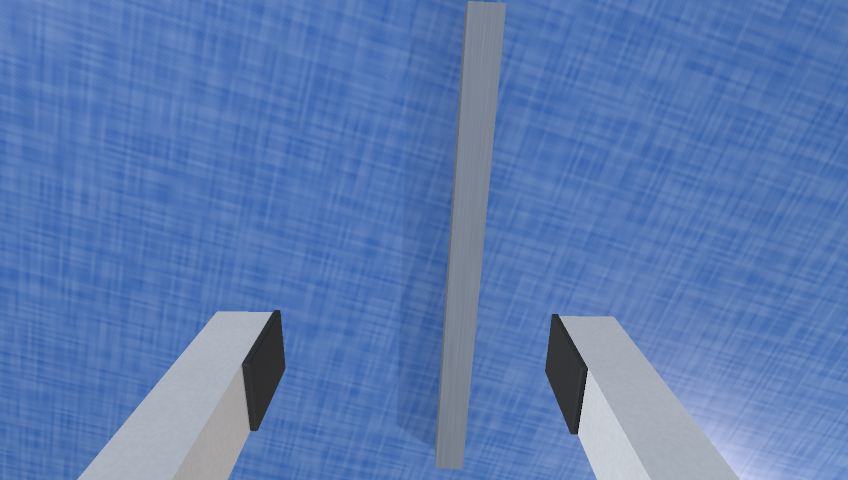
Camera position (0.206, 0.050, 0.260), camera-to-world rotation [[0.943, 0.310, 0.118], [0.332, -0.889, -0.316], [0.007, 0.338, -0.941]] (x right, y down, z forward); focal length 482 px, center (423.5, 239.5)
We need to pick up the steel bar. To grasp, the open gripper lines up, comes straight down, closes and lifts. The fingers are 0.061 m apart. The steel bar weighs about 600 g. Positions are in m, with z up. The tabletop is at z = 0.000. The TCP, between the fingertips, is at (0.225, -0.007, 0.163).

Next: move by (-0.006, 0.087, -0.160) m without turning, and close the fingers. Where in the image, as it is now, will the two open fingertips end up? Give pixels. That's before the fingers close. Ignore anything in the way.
(403, 12) and (529, 14)

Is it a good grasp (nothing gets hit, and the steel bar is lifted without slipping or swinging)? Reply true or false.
false

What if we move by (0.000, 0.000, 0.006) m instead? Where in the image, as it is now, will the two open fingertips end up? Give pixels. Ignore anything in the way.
(273, 354) and (553, 357)
